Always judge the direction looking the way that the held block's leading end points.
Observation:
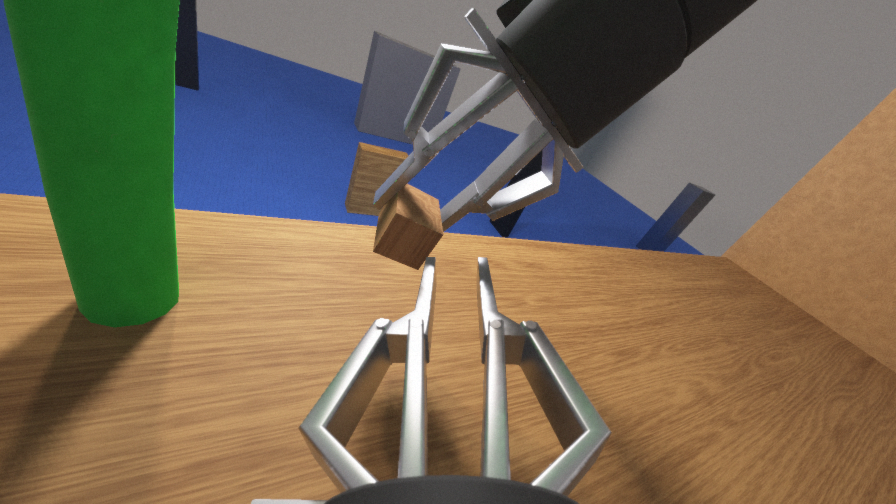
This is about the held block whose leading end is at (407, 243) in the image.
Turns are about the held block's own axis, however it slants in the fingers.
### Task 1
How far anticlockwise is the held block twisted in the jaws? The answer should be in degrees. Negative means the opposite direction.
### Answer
-15

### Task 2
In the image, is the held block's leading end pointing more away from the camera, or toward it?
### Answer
Toward

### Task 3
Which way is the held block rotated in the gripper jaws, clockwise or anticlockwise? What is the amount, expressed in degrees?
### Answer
Clockwise, 15°
